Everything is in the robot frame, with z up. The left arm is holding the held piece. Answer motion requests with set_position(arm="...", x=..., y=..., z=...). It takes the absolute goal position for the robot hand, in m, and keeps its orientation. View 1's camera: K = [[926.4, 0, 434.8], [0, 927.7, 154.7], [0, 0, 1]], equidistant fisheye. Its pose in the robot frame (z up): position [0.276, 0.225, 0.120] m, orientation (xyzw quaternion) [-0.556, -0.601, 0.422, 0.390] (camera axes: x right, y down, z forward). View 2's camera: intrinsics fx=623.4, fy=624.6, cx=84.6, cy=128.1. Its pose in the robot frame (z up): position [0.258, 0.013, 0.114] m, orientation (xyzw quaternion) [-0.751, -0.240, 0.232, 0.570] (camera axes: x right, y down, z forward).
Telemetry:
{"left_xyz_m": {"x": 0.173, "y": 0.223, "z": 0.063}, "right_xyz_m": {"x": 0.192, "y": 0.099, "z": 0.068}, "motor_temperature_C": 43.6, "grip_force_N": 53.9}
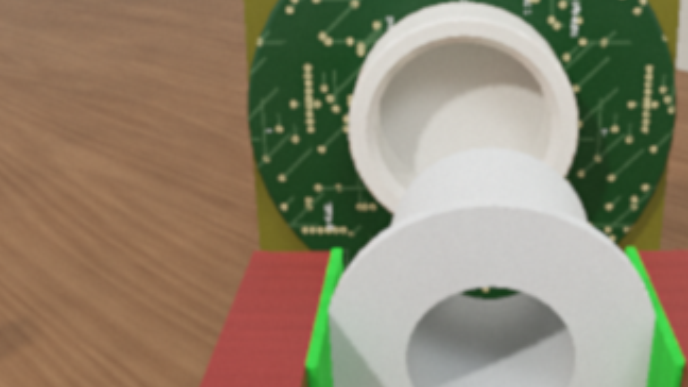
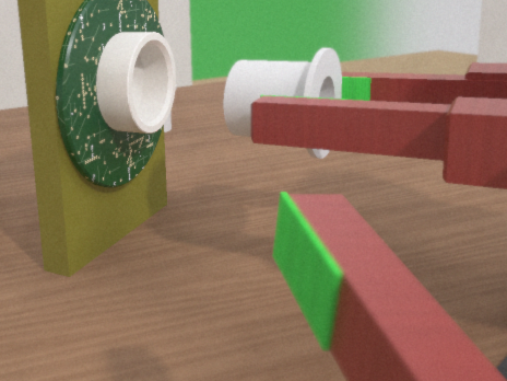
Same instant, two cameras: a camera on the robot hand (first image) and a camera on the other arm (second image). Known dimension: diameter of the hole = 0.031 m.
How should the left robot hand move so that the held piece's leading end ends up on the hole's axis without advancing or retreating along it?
set_position(arm="left", x=0.173, y=0.220, z=0.068)
